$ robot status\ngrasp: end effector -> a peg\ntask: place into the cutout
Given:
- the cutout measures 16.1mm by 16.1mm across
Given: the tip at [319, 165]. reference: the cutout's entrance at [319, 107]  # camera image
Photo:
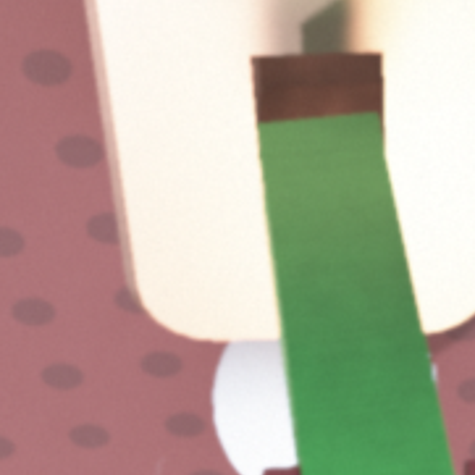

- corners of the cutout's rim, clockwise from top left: [249, 55], [384, 51], [387, 156], [257, 160]
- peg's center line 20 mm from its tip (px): [339, 280]
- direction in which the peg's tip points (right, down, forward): [-0.13, -0.64, 0.75]
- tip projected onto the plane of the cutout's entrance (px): [319, 107]
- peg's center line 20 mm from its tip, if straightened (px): [319, 281]
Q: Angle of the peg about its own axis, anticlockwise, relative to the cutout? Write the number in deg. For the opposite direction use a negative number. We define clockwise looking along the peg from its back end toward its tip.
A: 0.0
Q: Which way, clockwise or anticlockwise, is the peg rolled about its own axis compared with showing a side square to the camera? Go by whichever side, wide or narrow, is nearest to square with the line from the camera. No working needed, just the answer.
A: clockwise
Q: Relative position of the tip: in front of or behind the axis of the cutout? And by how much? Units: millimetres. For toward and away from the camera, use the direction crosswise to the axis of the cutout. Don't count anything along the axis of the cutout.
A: 0.0 mm
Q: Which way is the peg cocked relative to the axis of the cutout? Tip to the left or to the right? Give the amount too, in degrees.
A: 6.1° left
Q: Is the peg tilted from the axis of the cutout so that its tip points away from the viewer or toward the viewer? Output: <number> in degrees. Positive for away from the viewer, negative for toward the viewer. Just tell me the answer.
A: -0.1
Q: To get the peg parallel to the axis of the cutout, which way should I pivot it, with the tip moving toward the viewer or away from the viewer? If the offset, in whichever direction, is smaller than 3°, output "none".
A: none
